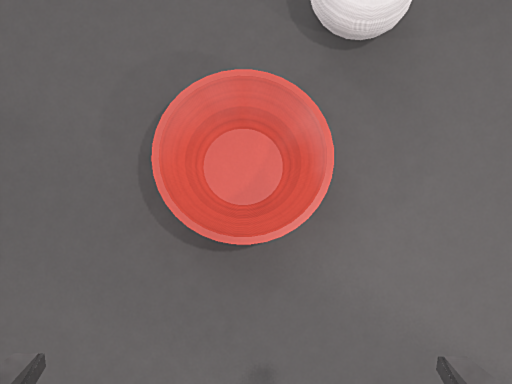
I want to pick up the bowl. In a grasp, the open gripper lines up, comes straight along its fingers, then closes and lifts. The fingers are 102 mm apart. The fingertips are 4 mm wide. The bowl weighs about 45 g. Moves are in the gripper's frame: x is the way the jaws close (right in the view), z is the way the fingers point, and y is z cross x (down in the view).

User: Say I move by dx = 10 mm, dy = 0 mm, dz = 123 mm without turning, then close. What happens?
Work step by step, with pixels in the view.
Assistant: Open fingertips: (159, 205) and (368, 208)
Their height above the table: 25 mm
Way in: clear.
The fingers overlap it by 4 mm from their tips.
They meet a corner or a slope.
That's too steep for friction to hold.
Answer: It slips out as the fingers close.
